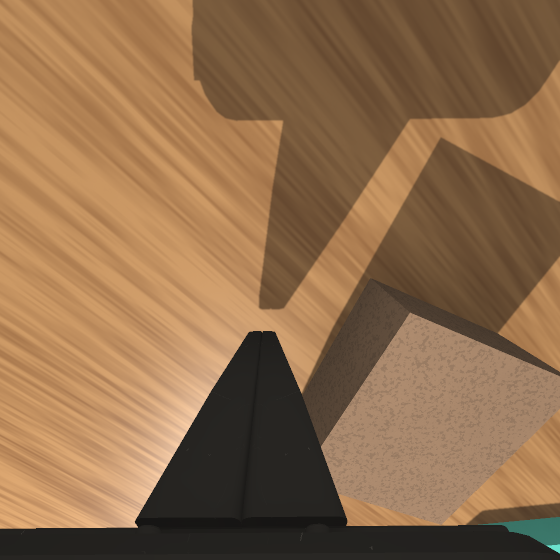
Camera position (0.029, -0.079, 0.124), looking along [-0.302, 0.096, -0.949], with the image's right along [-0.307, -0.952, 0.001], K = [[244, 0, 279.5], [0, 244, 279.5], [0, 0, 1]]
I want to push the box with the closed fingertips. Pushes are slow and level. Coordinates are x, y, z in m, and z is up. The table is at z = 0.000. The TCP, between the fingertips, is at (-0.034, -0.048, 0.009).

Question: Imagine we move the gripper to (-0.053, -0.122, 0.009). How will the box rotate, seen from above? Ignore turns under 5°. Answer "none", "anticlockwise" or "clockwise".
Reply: clockwise

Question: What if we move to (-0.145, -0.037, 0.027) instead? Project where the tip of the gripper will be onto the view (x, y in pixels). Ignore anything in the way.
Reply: (302, 506)

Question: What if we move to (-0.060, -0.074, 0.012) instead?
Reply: (321, 365)

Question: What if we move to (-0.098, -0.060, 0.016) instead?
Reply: (317, 427)

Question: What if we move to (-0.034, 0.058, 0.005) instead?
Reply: (94, 379)

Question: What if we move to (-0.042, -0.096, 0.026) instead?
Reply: (364, 341)
